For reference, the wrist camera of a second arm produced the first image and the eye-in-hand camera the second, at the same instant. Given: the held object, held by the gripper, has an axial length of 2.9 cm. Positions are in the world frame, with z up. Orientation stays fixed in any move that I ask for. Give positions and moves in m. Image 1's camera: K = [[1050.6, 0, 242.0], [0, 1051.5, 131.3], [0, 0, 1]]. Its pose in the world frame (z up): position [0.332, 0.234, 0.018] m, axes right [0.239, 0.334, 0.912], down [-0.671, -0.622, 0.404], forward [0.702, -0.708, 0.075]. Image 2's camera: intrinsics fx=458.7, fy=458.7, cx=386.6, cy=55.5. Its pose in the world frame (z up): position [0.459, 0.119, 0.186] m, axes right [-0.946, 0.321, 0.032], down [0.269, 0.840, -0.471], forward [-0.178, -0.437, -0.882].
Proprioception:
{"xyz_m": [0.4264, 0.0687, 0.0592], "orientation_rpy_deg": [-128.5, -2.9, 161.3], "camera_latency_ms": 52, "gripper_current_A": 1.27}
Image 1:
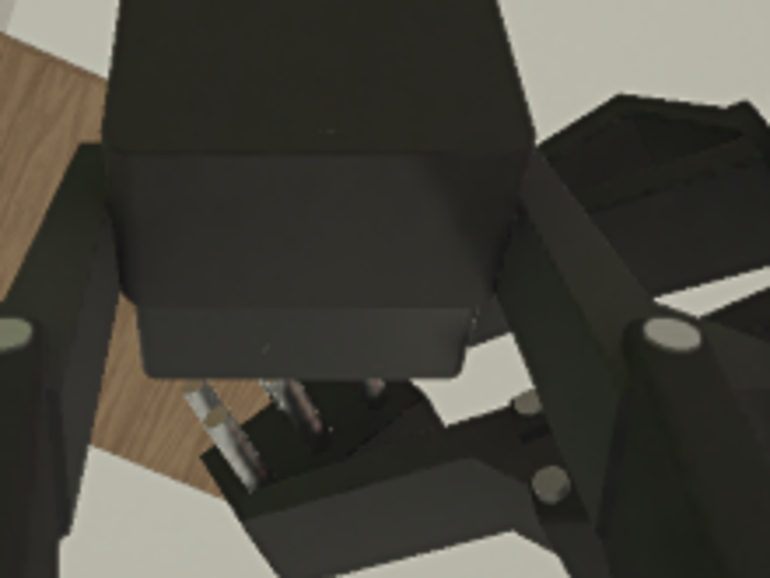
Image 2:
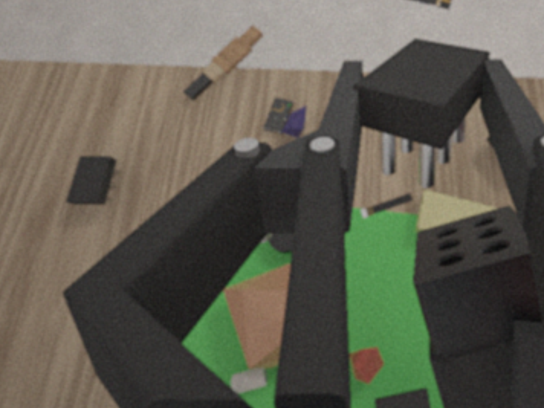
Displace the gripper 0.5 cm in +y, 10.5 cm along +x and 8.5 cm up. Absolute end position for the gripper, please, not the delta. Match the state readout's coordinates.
[0.5314, 0.0737, 0.1442]
